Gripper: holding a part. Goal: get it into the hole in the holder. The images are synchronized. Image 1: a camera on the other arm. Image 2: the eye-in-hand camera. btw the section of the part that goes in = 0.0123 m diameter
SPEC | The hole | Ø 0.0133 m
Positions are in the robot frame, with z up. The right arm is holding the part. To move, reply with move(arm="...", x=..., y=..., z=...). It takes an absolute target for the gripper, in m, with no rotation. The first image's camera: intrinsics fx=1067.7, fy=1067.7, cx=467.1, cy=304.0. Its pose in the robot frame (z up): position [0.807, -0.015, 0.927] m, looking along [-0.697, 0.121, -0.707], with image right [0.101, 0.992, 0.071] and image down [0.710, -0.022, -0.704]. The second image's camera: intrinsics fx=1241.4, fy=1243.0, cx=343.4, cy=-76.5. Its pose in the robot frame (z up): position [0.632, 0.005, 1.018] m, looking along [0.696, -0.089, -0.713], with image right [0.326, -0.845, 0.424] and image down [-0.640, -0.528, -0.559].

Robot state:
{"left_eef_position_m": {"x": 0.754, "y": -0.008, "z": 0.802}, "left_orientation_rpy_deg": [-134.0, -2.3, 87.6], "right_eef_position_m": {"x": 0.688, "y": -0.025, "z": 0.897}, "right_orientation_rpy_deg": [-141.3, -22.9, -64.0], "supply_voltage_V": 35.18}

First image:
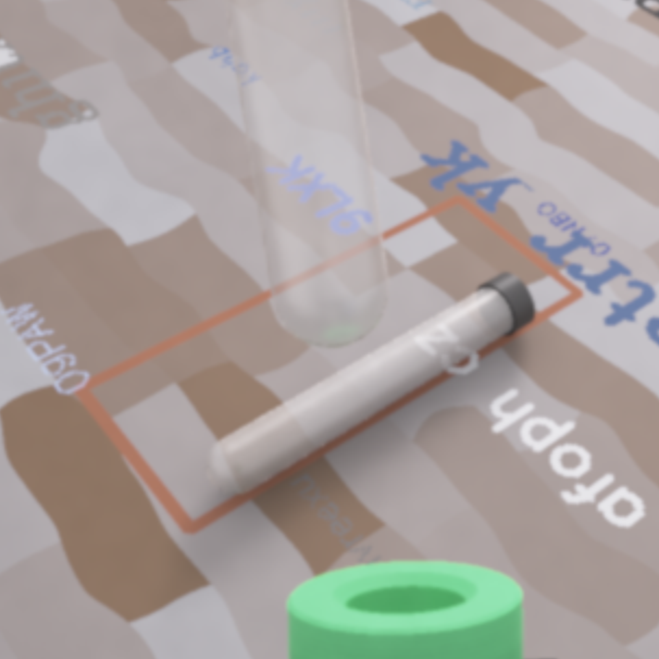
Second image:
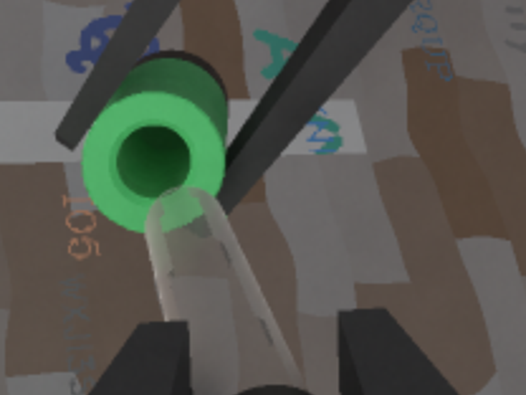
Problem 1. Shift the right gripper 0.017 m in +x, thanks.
move(arm="right", x=0.705, y=-0.025, z=0.897)
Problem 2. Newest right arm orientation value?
[-141.3, -22.9, -64.0]
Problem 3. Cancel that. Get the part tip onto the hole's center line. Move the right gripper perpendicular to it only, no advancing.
move(arm="right", x=0.687, y=-0.018, z=0.896)
